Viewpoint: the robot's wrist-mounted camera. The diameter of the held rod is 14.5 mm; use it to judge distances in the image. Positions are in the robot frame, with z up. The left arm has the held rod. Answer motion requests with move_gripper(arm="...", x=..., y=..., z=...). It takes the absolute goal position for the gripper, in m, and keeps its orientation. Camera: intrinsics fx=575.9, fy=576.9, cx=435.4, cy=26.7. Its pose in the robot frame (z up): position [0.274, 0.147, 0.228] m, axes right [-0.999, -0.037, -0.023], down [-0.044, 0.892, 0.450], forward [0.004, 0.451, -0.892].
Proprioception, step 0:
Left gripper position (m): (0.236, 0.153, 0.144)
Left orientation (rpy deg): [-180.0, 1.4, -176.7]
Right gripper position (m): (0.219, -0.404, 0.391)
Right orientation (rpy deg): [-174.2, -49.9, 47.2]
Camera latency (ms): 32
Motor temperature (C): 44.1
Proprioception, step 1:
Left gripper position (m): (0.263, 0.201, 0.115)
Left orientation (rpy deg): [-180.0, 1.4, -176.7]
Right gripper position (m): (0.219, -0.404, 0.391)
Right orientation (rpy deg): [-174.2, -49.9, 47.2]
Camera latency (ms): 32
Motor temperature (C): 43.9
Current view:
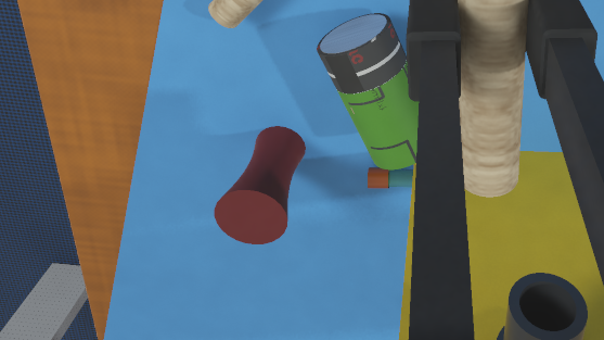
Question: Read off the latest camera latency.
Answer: 32 ms
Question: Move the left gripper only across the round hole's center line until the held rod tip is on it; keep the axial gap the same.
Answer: move_gripper(arm="left", x=0.245, y=0.201, z=0.121)
